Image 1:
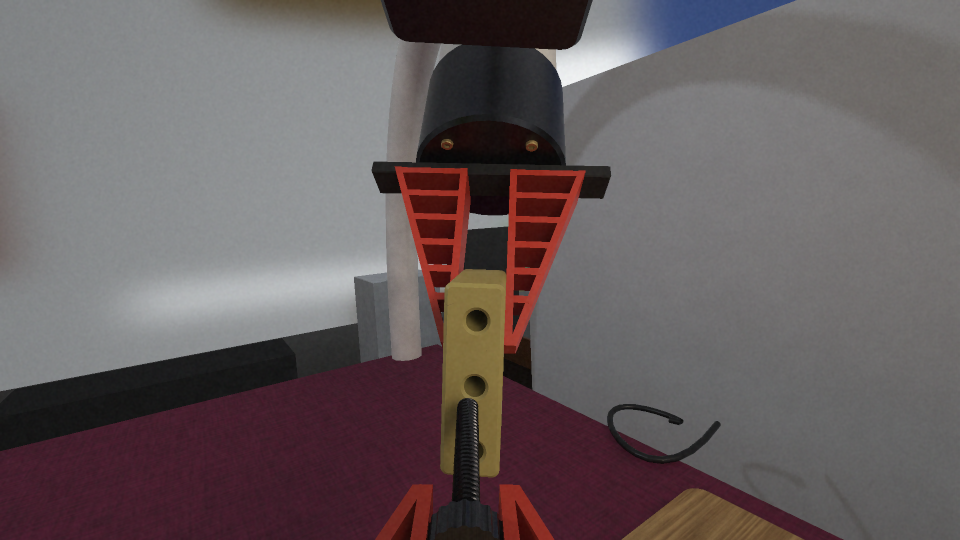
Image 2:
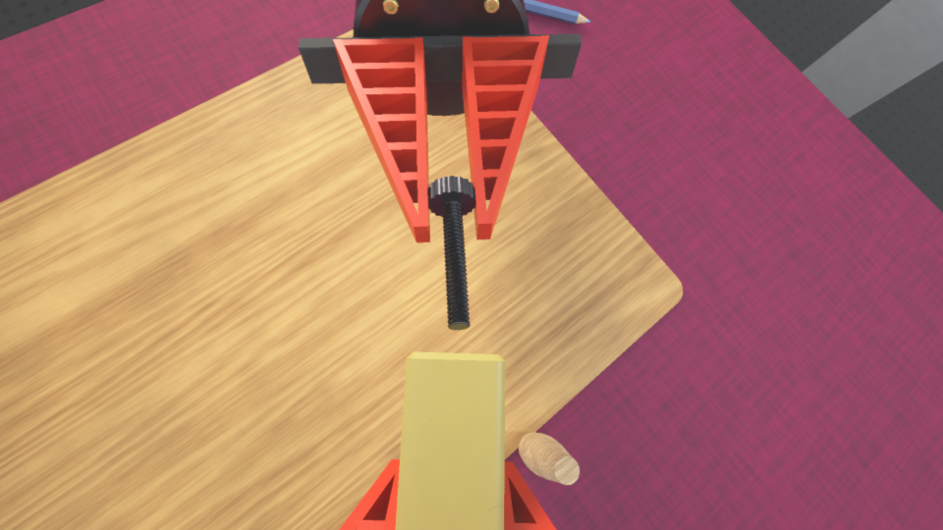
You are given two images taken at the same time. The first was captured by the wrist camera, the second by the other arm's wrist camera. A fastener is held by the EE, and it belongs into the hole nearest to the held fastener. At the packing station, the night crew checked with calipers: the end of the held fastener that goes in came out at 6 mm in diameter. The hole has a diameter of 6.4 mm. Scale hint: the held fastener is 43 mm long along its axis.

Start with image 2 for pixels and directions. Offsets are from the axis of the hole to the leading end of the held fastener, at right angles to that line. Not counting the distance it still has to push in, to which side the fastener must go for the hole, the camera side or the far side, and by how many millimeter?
To the camera side, 2.8 mm.
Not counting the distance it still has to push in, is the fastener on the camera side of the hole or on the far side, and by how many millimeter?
On the far side, 2.8 mm.
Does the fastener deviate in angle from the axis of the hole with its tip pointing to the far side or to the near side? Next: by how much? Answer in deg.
Near side, 13°
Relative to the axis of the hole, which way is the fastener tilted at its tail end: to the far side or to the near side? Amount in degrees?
Far side, 13°
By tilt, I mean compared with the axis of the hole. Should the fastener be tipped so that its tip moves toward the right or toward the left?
Its tip should move toward the left.
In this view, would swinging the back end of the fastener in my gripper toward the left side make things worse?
Yes
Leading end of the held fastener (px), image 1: (467, 406)
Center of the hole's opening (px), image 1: (474, 387)
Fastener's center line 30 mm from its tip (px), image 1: (466, 497)
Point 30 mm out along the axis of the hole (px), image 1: (463, 437)
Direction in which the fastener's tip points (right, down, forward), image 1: [-0.02, -0.30, 0.95]
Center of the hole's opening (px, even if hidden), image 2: (453, 353)
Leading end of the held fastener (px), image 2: (459, 327)
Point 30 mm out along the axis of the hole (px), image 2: (457, 236)
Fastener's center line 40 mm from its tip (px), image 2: (451, 197)
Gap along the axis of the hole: 6.7 mm
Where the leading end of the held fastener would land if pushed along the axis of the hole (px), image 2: (458, 354)
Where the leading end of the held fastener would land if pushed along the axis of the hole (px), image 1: (469, 396)
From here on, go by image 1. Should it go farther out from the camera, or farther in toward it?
Farther in toward the camera, 3.0 mm.
